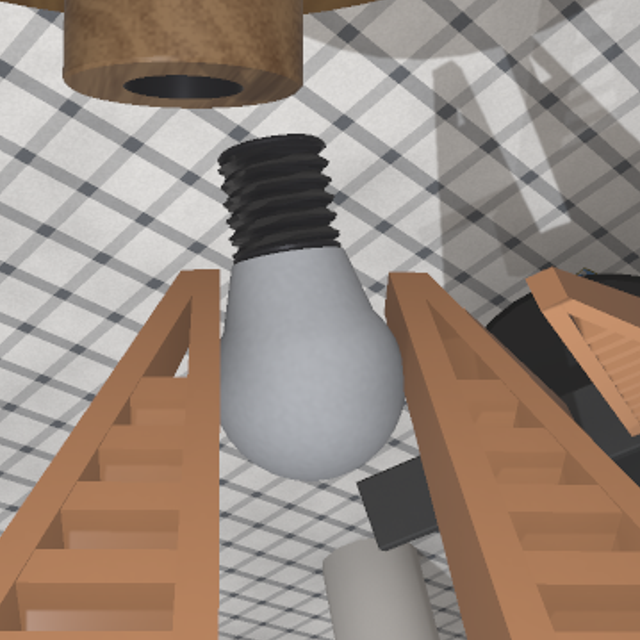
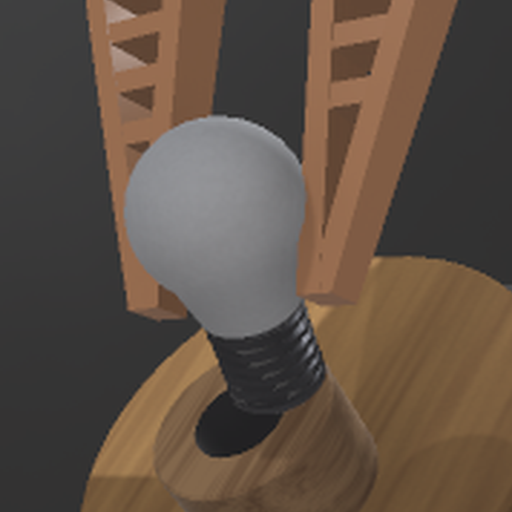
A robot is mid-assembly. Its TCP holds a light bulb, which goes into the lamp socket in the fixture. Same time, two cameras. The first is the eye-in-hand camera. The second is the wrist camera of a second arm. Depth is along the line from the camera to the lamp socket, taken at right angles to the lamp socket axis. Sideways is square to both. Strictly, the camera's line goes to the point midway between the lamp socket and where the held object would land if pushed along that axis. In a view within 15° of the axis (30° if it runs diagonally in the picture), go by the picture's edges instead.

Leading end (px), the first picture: (270, 149)
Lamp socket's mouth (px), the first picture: (183, 87)
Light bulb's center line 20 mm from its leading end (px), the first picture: (300, 334)
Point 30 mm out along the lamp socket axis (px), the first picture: (179, 369)
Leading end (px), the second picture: (278, 382)
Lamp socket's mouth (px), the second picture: (239, 417)
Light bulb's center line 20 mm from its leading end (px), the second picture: (230, 246)
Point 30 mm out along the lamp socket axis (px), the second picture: (116, 245)
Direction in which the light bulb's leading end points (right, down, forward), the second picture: [0.24, 0.69, 0.69]
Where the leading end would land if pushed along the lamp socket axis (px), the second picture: (301, 417)
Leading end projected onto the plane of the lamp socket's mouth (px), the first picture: (271, 89)

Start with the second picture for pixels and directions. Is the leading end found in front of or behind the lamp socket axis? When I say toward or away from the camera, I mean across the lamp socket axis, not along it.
In front

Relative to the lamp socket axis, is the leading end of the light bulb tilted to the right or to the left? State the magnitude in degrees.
Left, 11 degrees

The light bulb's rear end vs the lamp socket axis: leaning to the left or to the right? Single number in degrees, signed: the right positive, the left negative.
11
